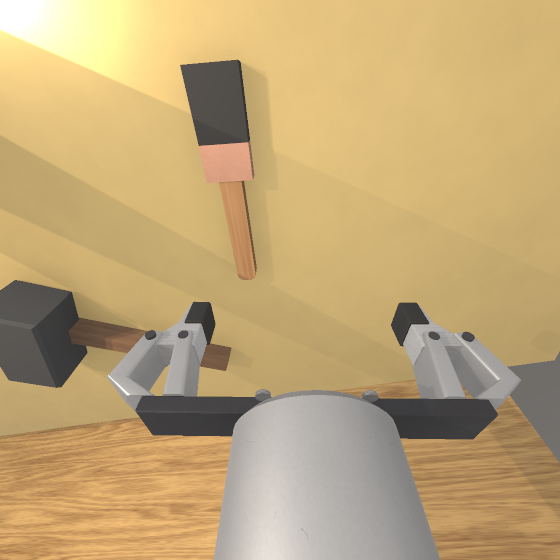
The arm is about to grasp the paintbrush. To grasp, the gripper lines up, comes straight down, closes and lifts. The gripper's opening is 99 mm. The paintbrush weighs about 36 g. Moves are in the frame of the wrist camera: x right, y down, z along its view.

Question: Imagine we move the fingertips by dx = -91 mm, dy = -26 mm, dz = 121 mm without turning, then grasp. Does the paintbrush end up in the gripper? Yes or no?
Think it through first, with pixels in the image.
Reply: Open fingertips: (156, 272) and (251, 272)
Their height above the table: 5 mm
Way in: a finger hits the paintbrush at (251, 269).
Answer: No
